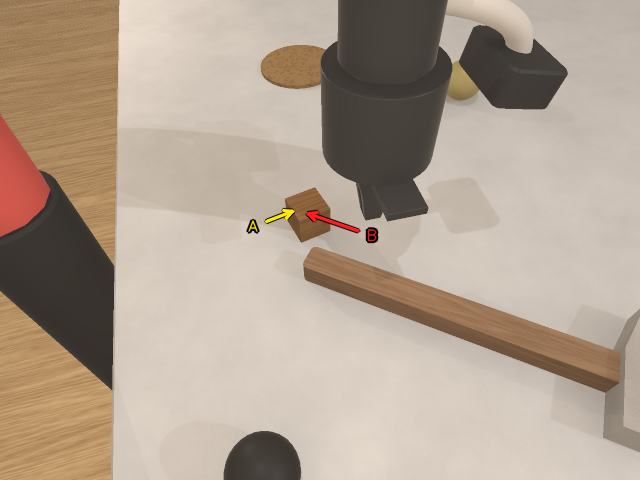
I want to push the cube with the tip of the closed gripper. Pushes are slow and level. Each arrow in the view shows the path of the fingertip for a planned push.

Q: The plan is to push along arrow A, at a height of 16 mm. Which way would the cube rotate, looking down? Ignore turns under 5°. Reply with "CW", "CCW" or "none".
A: CW
